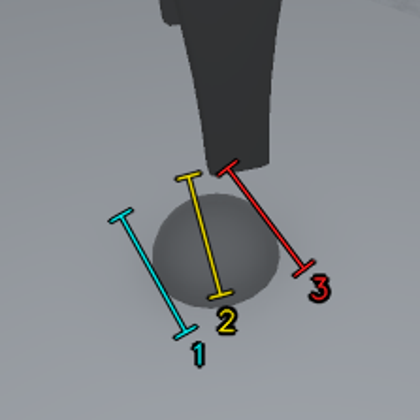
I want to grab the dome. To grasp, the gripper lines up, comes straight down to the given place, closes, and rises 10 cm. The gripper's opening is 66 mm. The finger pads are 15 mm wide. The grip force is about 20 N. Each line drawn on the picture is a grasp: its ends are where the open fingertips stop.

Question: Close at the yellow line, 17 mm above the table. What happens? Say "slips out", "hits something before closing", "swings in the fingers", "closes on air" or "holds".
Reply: slips out
